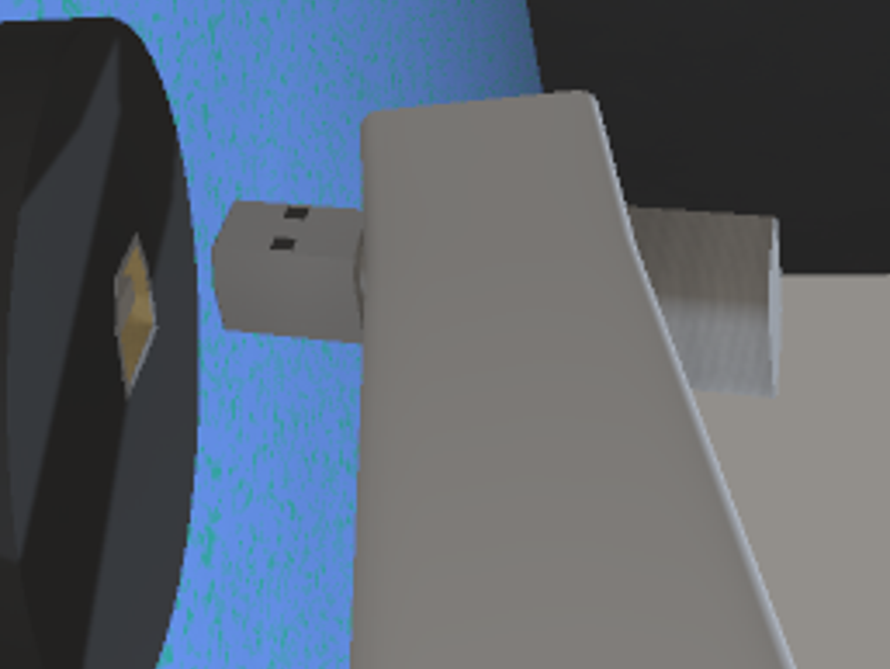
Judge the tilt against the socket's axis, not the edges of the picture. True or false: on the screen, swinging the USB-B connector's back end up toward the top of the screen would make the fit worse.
False
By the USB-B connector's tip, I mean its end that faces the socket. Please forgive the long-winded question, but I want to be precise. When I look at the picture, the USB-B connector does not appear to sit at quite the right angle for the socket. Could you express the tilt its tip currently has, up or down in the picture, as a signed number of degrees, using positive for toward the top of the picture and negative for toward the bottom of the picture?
+5.6°
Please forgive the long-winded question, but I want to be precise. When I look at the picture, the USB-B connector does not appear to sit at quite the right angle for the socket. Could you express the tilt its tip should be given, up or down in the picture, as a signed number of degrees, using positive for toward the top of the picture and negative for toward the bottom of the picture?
-5.6°
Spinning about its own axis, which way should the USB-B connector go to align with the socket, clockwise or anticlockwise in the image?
It should go clockwise.
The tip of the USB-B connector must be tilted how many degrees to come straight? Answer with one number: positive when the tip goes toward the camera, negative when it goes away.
+7.7°
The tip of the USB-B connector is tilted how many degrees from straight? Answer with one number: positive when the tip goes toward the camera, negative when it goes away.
-7.7°
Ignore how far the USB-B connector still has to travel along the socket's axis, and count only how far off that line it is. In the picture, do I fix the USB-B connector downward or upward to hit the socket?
Fix it downward in the picture.
